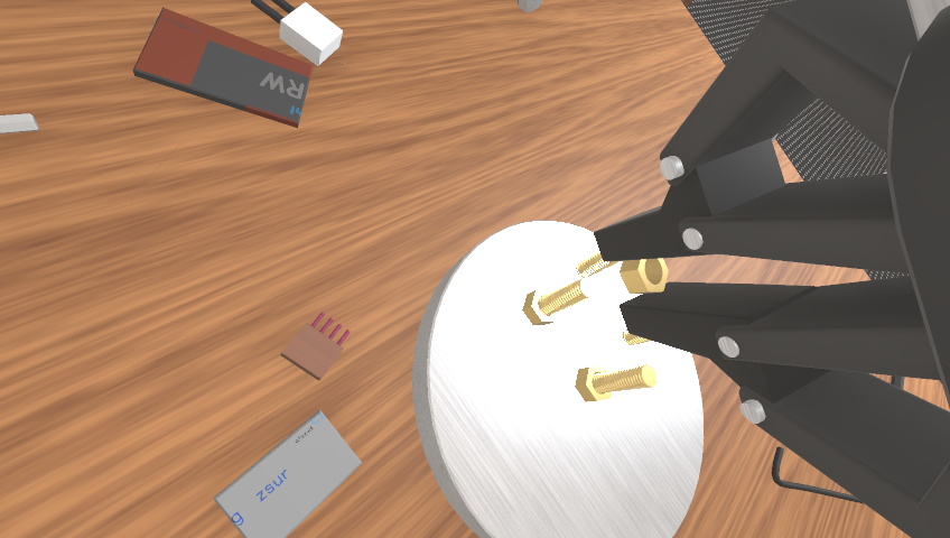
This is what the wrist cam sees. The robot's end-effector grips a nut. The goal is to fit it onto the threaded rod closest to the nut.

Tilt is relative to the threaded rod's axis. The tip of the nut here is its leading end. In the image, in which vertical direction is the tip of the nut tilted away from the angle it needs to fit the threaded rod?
Up
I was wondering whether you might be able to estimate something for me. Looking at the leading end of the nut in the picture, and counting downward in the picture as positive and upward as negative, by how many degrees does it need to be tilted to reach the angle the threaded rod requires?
+12°
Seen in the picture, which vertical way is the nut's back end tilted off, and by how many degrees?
Down, 12°
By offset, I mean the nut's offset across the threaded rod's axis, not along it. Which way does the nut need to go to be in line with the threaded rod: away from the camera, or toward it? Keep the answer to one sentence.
It needs to go toward the camera.
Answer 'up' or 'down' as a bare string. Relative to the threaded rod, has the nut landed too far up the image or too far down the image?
down
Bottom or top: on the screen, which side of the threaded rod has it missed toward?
bottom
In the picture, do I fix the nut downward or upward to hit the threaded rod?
Fix it upward in the picture.
